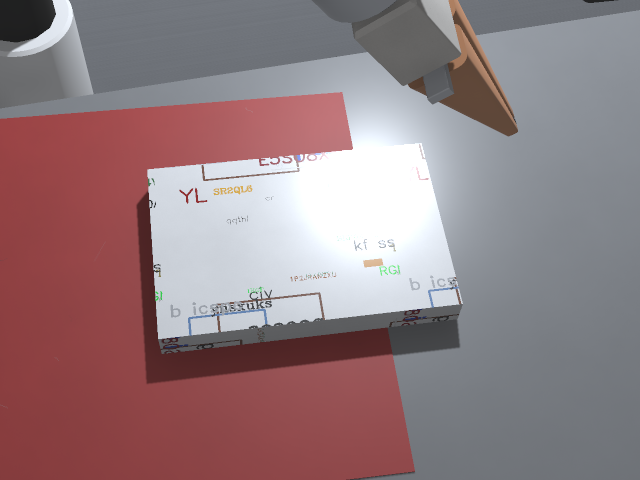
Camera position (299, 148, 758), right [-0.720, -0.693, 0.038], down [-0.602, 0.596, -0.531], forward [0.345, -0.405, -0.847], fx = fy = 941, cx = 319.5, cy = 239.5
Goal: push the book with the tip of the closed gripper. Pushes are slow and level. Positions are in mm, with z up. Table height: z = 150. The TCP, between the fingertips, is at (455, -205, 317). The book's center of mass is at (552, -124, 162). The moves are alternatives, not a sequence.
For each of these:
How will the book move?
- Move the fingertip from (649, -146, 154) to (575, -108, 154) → It slides, and turns counterclockwise by about 25° (seen from above).
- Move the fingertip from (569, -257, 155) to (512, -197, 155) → It slides, and turns clockwise by about 25° (seen from above).
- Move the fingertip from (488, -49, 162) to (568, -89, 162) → It slides, and turns clockwise by about 30° (seen from above).
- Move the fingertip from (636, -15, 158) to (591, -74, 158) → It slides along with almost no turn.
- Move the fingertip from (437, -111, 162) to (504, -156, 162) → It slides, and turns counterclockwise by about 20° (seen from above).
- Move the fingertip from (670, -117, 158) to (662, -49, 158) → It slides, and turns counterclockwise by about 15° (seen from above).
